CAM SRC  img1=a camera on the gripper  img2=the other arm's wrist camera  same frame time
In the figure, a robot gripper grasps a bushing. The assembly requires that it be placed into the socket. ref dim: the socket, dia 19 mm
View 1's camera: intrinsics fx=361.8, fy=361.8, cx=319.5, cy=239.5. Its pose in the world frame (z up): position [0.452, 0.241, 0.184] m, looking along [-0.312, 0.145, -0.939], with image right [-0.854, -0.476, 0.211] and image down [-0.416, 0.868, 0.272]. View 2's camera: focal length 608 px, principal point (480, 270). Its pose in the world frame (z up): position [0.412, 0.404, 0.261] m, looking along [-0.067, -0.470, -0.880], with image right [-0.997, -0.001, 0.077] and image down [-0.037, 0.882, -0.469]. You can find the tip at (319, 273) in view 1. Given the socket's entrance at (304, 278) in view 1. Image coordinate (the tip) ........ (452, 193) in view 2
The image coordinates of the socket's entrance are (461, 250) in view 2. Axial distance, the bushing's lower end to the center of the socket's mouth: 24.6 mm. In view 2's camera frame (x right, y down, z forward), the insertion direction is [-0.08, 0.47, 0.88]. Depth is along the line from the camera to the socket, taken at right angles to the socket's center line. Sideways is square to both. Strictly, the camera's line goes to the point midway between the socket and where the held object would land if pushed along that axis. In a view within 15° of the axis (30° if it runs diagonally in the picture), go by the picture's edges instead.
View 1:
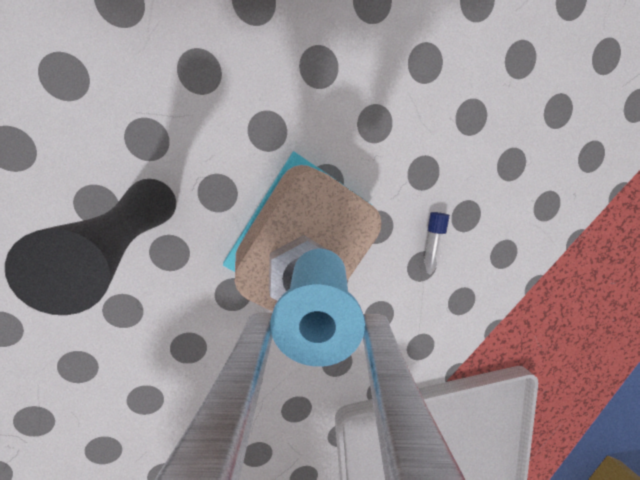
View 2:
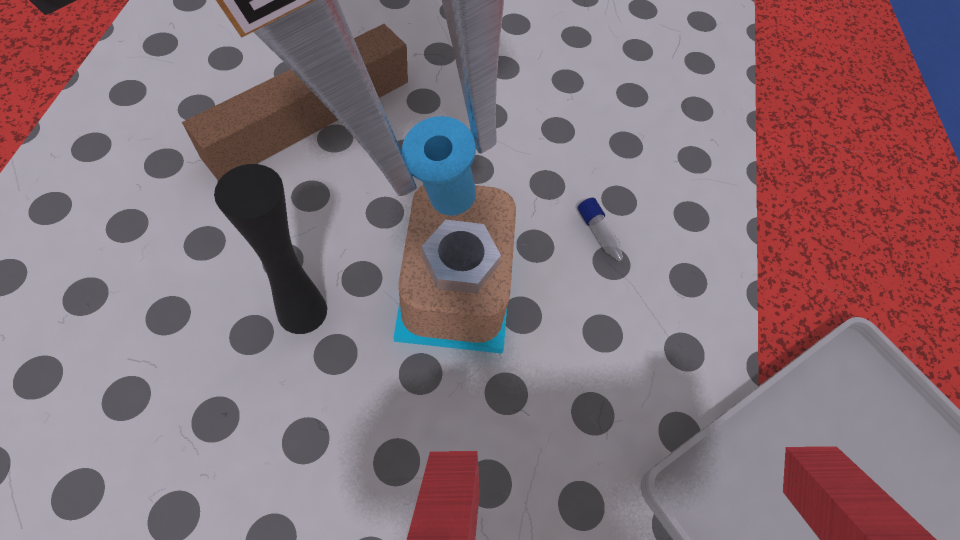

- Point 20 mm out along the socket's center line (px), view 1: (314, 298)
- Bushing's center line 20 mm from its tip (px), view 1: (318, 301)
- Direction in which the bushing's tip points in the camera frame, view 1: [0.02, -0.33, 0.94]
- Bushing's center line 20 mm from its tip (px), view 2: (444, 168)
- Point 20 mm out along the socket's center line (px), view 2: (464, 224)
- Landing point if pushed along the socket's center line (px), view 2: (450, 228)
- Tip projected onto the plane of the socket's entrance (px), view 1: (307, 251)
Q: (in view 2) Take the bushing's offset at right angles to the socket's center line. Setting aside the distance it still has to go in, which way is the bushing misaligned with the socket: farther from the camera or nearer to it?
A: Farther
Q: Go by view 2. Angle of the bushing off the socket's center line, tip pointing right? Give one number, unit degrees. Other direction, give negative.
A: 10
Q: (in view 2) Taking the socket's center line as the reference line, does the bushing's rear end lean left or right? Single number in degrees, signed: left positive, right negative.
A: 10
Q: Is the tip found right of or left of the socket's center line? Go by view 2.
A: Left
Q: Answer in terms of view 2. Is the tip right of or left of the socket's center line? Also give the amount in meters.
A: Left, 0.0052 m
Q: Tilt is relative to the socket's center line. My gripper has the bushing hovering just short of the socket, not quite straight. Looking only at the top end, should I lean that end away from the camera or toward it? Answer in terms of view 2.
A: Away from the camera.
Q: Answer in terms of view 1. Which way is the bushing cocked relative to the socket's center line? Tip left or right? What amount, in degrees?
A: Right, 13 degrees
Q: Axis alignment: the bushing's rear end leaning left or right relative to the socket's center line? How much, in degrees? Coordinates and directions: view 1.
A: Left, 13 degrees
